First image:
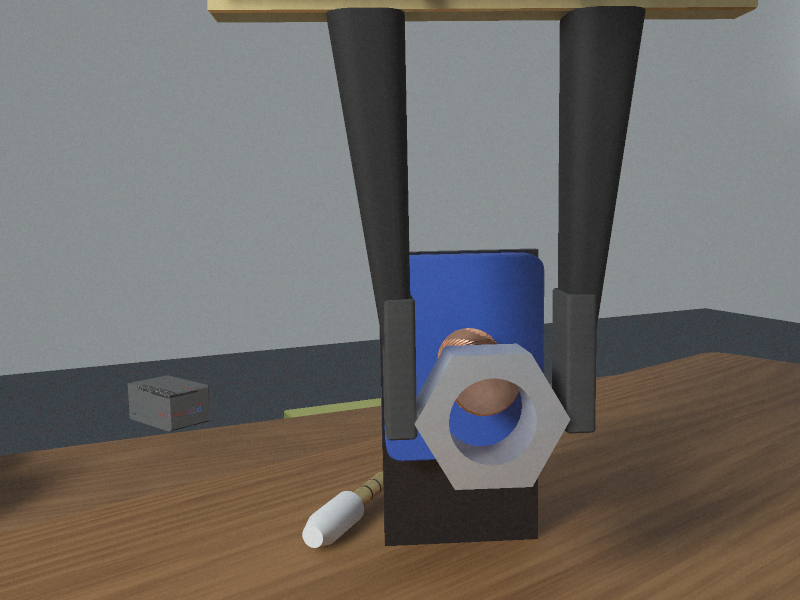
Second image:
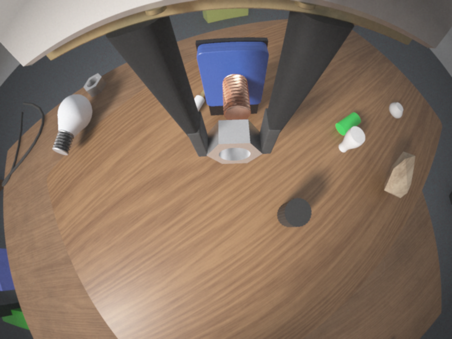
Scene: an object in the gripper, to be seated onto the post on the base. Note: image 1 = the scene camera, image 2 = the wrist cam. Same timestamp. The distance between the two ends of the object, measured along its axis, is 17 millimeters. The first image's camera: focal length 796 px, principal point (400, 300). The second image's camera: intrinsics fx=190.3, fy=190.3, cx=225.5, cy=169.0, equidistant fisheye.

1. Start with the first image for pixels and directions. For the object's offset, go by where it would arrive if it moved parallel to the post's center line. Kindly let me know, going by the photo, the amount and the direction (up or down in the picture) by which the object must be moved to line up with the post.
Up, 3.5 mm
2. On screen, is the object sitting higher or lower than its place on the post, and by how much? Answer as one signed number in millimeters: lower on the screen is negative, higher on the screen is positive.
-3.5 mm
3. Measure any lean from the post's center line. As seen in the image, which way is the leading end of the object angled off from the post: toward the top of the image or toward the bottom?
bottom
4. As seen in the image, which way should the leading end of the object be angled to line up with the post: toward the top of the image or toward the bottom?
top
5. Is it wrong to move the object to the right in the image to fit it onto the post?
No
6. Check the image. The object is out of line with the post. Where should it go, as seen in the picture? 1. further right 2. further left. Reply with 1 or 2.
1
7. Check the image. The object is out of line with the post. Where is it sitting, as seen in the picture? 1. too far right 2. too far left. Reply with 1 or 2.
2
